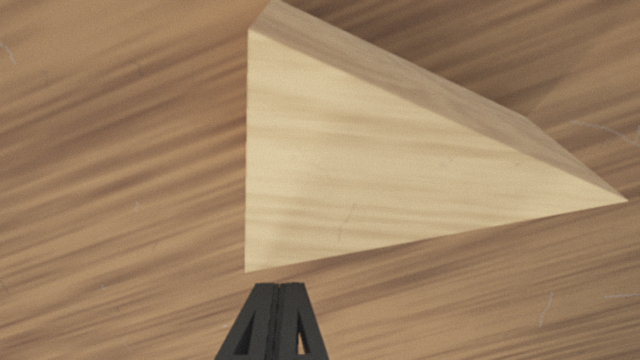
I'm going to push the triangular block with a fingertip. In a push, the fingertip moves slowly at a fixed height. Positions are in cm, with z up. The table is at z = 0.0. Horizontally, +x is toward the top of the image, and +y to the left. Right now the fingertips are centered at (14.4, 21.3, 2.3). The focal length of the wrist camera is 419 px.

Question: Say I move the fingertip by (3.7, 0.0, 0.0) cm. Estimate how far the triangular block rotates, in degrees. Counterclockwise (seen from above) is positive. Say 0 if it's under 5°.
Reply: -23
